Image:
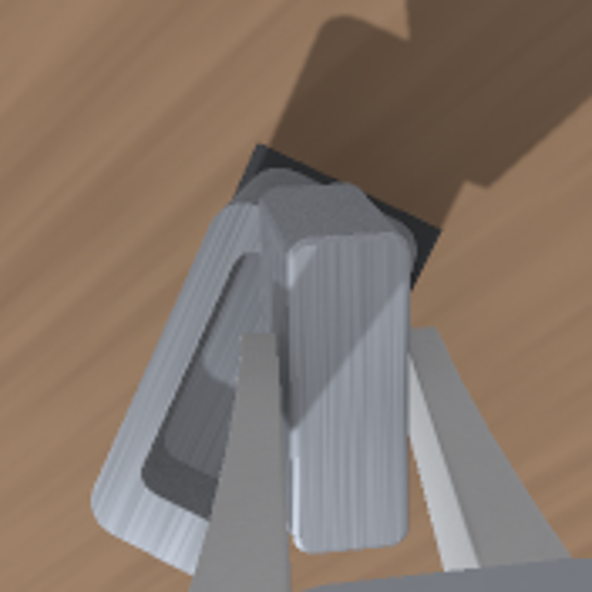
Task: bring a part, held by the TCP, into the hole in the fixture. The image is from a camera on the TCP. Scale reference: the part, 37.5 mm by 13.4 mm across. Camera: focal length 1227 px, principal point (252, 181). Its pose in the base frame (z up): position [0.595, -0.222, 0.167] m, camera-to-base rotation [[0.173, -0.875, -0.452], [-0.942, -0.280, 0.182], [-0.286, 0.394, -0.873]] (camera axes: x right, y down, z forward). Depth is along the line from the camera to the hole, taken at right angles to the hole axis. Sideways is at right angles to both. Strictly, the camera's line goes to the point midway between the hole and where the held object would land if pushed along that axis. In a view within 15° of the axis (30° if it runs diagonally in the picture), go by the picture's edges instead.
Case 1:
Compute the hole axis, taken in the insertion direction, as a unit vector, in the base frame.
[-0.23, 0.04, -0.97]
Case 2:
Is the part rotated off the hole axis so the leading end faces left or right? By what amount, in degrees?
18 degrees left
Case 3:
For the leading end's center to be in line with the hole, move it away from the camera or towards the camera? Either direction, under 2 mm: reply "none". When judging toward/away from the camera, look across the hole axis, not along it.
Away
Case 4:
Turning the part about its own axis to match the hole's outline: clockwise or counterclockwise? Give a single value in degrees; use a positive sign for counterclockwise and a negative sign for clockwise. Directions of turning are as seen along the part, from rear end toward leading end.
-25
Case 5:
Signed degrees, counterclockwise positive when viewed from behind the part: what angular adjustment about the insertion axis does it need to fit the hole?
-25
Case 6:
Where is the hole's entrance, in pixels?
(236, 392)
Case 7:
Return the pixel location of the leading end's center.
(312, 324)
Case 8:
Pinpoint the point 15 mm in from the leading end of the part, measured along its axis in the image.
(335, 368)
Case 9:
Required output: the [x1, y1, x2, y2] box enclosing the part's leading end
[263, 186, 359, 457]
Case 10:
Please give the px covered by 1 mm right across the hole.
7.3
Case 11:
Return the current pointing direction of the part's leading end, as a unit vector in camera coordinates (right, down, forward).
[-0.13, -0.23, 0.97]
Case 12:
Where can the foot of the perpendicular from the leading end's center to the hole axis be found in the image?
(227, 407)
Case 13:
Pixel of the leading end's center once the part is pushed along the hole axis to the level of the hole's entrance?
(319, 311)
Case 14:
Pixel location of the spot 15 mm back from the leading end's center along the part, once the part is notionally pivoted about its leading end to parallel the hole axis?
(293, 363)
